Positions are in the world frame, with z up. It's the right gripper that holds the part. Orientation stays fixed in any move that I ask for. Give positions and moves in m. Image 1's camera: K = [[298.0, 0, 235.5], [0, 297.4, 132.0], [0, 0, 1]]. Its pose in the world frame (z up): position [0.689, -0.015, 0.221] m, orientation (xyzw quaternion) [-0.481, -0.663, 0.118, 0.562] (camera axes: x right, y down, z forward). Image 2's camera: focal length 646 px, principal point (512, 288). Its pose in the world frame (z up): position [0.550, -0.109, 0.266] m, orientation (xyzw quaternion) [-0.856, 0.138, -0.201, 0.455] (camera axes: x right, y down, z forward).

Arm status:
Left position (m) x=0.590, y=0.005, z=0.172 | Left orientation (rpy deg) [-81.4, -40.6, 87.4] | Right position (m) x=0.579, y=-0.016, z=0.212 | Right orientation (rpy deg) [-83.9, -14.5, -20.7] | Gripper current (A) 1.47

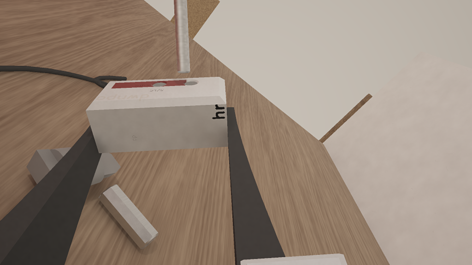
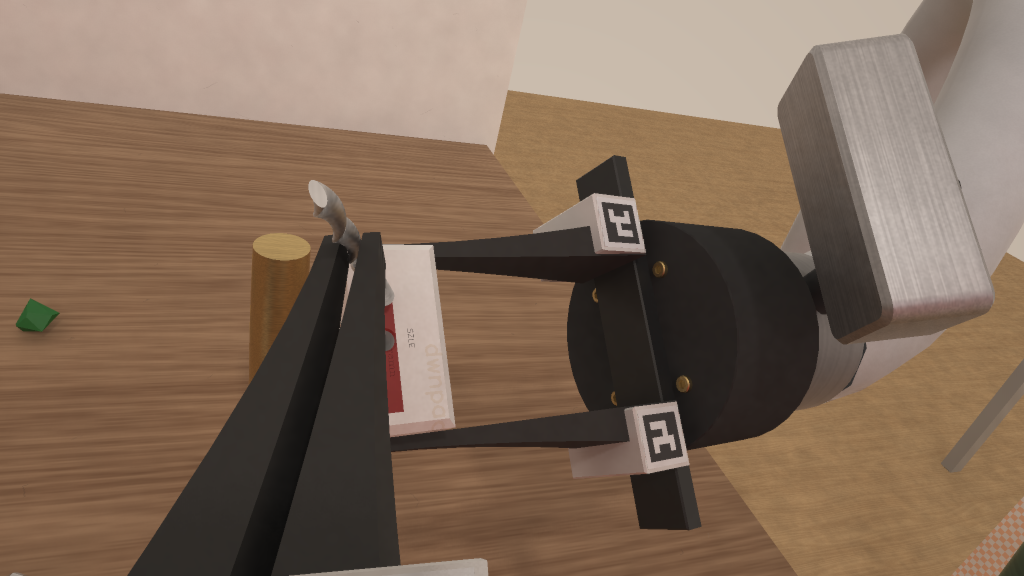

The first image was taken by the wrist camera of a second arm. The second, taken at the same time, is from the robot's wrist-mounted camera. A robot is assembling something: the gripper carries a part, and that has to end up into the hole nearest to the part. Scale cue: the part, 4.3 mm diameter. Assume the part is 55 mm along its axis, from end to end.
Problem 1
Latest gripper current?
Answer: 1.47 A
